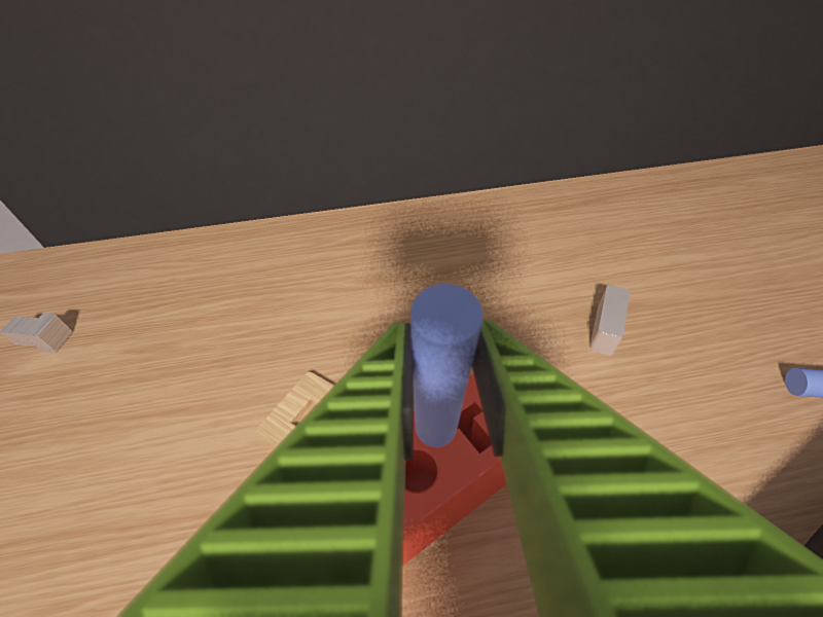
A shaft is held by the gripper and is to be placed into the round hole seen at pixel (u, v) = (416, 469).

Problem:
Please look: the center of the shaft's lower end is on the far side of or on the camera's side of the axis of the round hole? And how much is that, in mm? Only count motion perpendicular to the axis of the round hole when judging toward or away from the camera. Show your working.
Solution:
Bottom at x=436, y=426, round hole at x=416, y=469
Gap along the axis ≈ 24.5 mm
Pushed straight in, it lands at x=435, y=450
Its miss has a component of 18.6 px away from the camera
Scale that way ≈ 2.22 px/mm
Offset = 18.6 / 2.22 = 8.4 mm
Final answer: 8.4 mm to the far side
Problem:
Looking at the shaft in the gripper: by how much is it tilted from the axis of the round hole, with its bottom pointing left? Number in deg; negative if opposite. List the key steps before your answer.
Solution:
Bottom at x=436, y=426
50 mm back along its center line: x=440, y=376
If it were straight, that would be at x=436, y=356
The difference has a component of 2.9 px right
At about 3.19 px/mm, that's 2.9 / 3.19 = 0.9 mm
Its upper end leans asin(0.9 / 50) = 1° that way, so its bottom points left
Final answer: 1
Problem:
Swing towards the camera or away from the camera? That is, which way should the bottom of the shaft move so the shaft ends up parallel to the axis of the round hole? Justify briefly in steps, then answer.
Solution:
Bottom at x=436, y=426
50 mm back along its center line: x=440, y=376
If it were straight, that would be at x=436, y=356
The difference has a component of 19.4 px towards the camera
At about 2.7 px/mm, that's 19.4 / 2.7 = 7.2 mm
Its upper end leans asin(7.2 / 50) = 8° that way, so its bottom points away from the camera
Final answer: Towards
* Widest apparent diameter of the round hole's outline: 42 px
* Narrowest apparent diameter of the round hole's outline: 42 px
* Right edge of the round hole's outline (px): x=437, y=468
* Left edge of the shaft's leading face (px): x=415, y=426
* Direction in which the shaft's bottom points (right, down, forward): [0.02, 0.54, 0.84]
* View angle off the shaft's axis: 17°
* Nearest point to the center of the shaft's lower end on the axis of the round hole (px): x=414, y=446
